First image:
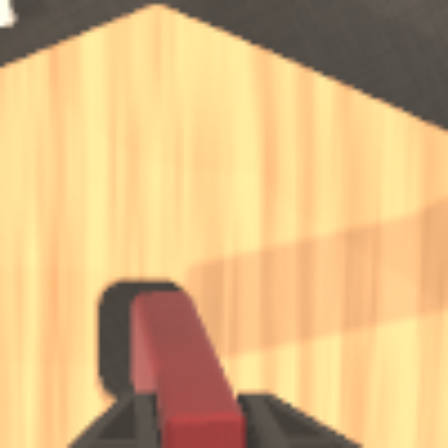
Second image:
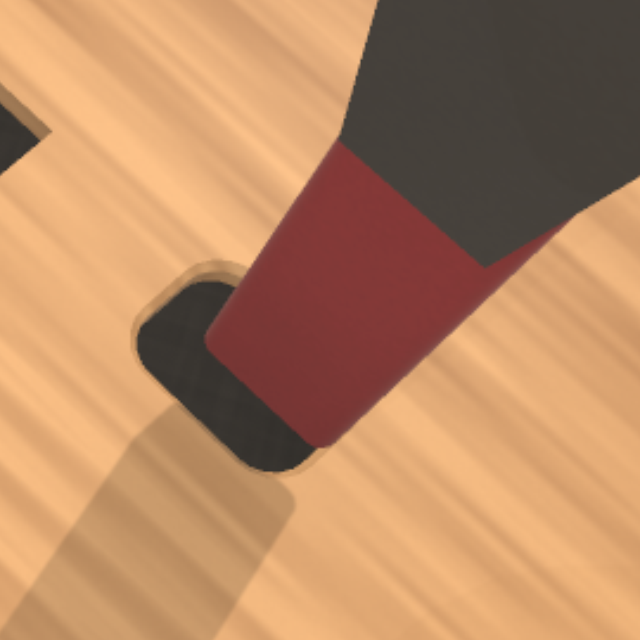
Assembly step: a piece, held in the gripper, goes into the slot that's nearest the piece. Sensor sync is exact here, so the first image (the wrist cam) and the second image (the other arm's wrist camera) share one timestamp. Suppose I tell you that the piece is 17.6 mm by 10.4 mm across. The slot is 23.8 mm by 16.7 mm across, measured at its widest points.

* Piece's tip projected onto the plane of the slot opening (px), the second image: (256, 406)
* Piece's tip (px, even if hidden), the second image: (290, 368)
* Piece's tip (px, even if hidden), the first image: (162, 339)
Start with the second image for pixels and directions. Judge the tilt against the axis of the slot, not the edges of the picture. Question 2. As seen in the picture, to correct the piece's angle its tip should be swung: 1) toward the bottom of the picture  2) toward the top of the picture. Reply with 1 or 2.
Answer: 1
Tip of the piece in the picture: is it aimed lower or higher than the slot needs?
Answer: higher
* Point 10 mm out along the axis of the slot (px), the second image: (277, 329)
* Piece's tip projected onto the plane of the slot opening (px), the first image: (159, 323)
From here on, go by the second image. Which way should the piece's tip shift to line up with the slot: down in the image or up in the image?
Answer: Up
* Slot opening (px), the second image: (247, 366)
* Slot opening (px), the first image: (144, 344)
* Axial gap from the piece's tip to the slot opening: 11 mm
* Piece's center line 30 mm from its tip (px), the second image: (397, 242)
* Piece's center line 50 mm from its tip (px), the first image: (193, 441)
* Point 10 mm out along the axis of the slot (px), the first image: (146, 360)
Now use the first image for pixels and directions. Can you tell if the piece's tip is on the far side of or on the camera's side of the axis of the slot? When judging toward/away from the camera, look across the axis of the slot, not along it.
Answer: Camera's side
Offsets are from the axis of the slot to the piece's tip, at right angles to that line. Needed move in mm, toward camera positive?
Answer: -4 mm
